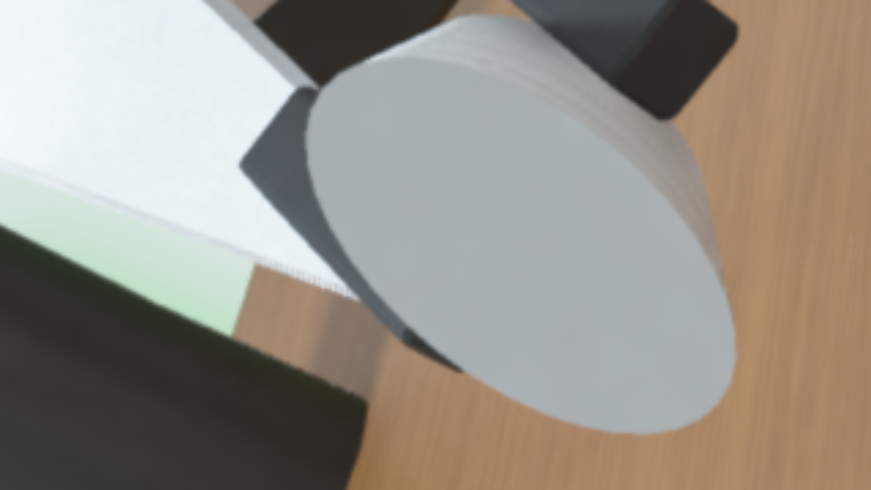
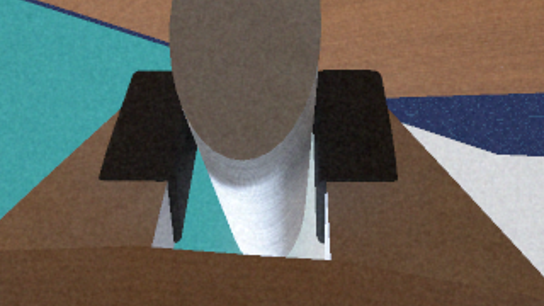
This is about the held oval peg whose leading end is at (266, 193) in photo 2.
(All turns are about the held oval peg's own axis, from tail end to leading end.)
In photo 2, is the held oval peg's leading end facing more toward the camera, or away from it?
away
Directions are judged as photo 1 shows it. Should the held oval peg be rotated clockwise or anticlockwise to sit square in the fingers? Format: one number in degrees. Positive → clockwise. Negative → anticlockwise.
0.0
